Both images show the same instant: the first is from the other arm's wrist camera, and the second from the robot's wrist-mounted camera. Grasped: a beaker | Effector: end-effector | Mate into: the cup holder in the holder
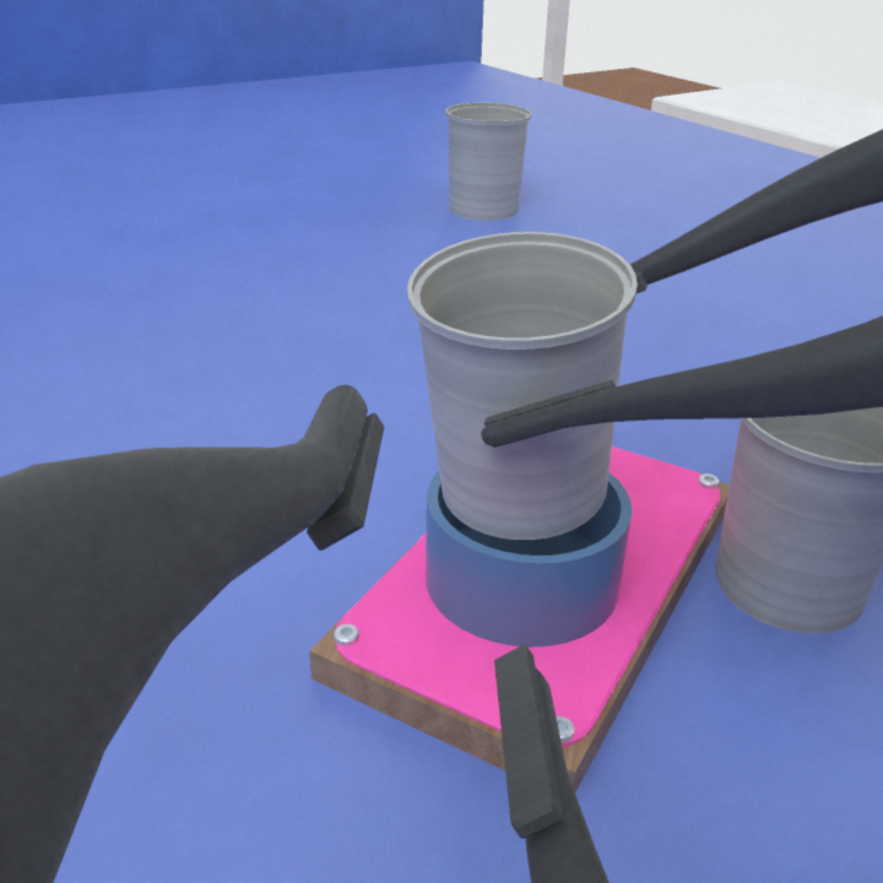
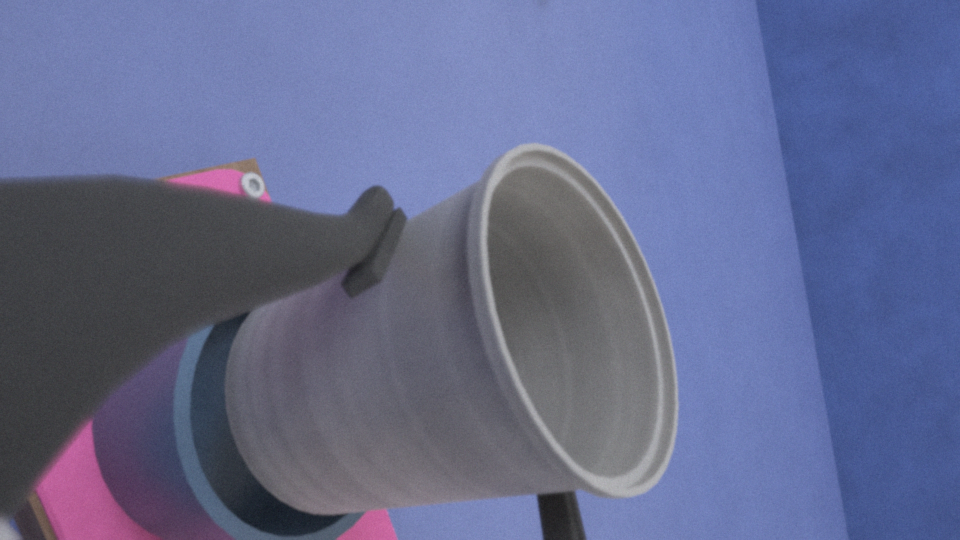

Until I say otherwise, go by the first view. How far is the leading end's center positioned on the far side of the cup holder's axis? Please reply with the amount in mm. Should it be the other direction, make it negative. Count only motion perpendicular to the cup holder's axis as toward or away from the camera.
0.4
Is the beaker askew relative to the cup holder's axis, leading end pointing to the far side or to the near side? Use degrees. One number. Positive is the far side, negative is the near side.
6
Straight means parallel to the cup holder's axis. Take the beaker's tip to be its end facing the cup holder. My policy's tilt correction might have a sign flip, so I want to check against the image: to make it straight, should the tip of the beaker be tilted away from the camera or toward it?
The tip should be tilted toward the camera.
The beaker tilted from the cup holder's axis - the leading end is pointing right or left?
right
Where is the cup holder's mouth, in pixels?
[528, 498]
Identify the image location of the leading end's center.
[523, 483]
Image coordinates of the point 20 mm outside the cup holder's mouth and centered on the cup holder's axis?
[535, 430]
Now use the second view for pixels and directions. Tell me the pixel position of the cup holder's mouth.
[305, 402]
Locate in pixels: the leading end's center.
[326, 395]
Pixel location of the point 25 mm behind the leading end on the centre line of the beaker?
[426, 363]
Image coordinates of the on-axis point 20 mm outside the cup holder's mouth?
[384, 393]
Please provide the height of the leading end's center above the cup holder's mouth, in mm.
4.2
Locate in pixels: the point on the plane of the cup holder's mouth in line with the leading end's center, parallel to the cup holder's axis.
[311, 396]
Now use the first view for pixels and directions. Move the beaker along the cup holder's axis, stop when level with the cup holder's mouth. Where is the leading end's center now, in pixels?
[522, 496]
